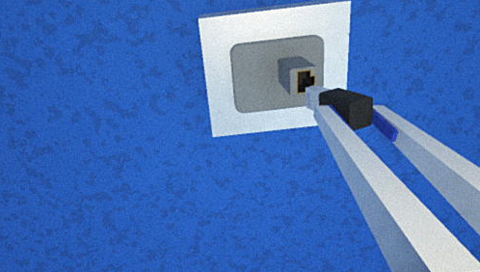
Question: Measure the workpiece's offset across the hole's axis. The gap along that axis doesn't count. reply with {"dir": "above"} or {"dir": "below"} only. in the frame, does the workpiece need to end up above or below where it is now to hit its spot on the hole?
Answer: {"dir": "above"}
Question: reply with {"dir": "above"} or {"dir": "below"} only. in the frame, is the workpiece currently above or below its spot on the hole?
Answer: {"dir": "below"}
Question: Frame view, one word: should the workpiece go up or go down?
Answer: up
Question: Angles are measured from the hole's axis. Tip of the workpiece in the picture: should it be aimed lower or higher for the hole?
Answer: higher
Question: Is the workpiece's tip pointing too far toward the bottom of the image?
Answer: Yes
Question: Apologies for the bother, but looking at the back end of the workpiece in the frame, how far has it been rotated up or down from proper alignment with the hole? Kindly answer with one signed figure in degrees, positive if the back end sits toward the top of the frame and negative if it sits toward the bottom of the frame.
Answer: +4°
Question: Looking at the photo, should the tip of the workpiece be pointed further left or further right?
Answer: It should be pointed further right.
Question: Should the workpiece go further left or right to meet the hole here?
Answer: left
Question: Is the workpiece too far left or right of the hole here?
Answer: right
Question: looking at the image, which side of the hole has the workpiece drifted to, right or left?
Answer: right
